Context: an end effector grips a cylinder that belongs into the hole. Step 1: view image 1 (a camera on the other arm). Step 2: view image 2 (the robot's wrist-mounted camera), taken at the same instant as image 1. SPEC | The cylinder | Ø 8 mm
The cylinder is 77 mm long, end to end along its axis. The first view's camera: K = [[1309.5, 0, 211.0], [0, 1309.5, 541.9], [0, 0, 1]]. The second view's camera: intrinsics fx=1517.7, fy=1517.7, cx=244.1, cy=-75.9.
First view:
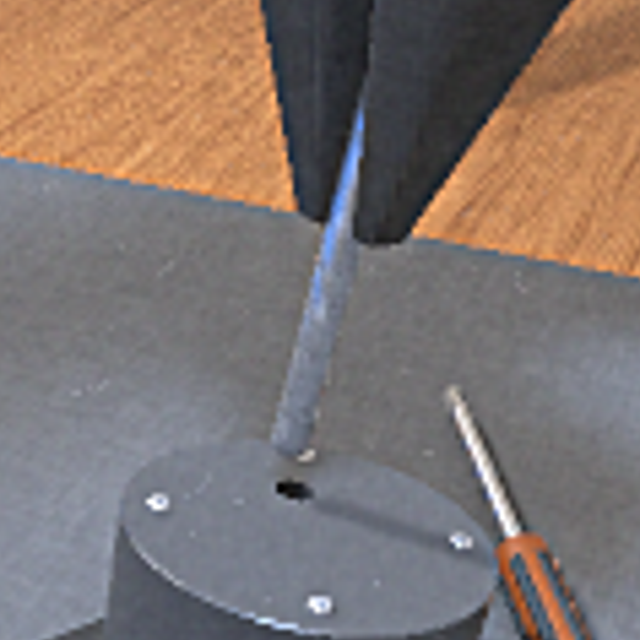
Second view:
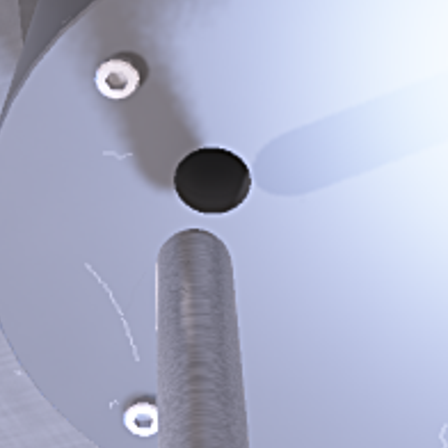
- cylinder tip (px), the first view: (286, 454)
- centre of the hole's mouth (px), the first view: (295, 490)
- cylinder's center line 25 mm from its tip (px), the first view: (315, 347)
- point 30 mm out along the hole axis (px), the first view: (322, 360)
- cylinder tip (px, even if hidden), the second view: (192, 246)
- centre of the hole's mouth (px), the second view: (212, 181)
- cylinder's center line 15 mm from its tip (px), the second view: (197, 334)
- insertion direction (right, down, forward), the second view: [0.01, -0.37, 0.93]
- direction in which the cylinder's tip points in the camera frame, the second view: [-0.06, -0.37, 0.93]
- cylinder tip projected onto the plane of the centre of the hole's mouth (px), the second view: (195, 204)
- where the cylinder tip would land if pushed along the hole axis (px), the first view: (279, 489)
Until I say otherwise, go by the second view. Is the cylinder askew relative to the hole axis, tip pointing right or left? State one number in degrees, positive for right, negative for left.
-4.1
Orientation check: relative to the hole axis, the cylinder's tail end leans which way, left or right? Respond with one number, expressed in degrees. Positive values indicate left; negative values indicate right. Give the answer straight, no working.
-4.1
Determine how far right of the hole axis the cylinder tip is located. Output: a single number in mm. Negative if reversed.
-2
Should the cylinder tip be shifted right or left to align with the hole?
right
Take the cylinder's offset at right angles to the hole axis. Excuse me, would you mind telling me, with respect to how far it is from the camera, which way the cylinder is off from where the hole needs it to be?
Too far from the camera
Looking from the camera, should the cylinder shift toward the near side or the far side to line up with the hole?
Near side
